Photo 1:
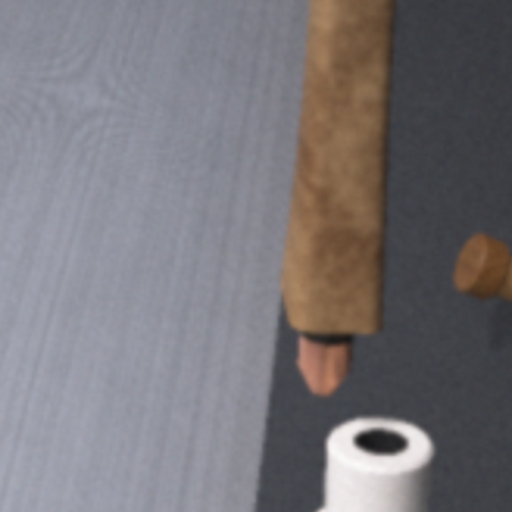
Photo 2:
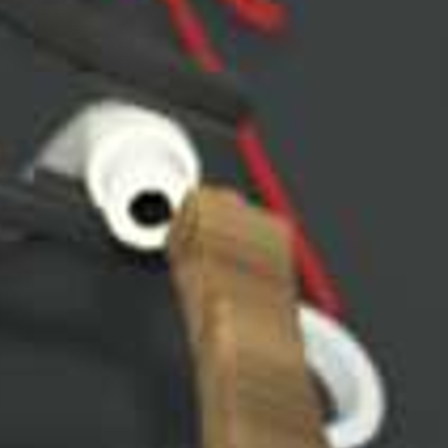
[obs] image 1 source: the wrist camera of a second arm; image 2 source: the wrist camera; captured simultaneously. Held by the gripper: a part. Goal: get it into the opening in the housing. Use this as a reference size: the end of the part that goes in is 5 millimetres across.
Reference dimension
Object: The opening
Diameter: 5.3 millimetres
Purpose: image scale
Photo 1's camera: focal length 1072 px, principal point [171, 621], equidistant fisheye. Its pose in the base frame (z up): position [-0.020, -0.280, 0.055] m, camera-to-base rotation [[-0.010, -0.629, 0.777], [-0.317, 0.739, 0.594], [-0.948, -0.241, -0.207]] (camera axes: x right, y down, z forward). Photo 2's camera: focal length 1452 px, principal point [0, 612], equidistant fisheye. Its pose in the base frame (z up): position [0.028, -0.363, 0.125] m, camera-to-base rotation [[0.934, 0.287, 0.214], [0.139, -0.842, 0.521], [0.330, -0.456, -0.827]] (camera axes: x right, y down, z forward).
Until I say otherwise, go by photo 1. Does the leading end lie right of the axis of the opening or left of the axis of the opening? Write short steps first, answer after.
Leading end at [322, 389], opening at [381, 441]
Gap along the axis ≈ 2.4 mm
Pushed straight in, it lands at [322, 411]
Its miss has a component of 60.2 px left
Scale that way ≈ 10.58 px/mm
Offset = 60.2 / 10.58 = 5.7 mm
Answer: Left

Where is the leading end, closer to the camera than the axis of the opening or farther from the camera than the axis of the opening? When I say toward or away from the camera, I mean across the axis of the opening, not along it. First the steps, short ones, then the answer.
Photo 1: leading end at [322, 389], opening at [381, 441]
Photo 2: leading end at [220, 201], opening at [150, 208]
Let g be the gap along the axis, d the offset away from photo 1's camera, and s the offset to the right in photo 1
s ≈ -5.7 mm
In photo 1 it looks 4.6 mm out along the axis: 0.87 g + 0.49 d + 0.02 s = 4.6
In photo 2 it looks 7.8 mm across the axis (right is positive): 0.71 d - 0.7 s = 7.8
Solving: g = 2.4 mm, d = 5.4 mm
Answer: Farther

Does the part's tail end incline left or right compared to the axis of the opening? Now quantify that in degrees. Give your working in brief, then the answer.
Leading end at [322, 389]
30 mm back along its center line: [346, 78]
If it were straight, that would be at [327, 77]
The difference has a component of 19.6 px right
At about 11.98 px/mm, that's 19.6 / 11.98 = 1.6 mm
Its tail end leans asin(1.6 / 30) = 3° that way, so its leading end points left
Answer: Right, 3°

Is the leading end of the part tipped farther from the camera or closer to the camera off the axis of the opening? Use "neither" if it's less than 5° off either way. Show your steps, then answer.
If it were straight, the part would be seen about 63° from end-on
It's seen about 63° from end-on
Its tail end leans 63 - 63 = 0°
Answer: neither
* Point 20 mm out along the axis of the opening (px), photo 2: [166, 284]
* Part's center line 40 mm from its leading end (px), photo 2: [257, 391]
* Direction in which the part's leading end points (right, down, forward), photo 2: [0.05, -0.65, 0.76]
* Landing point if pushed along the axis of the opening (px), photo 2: [218, 193]

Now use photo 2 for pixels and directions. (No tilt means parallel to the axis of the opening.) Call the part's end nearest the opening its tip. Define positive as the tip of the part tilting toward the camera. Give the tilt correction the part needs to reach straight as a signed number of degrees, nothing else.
-2

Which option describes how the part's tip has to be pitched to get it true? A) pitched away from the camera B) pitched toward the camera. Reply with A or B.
A
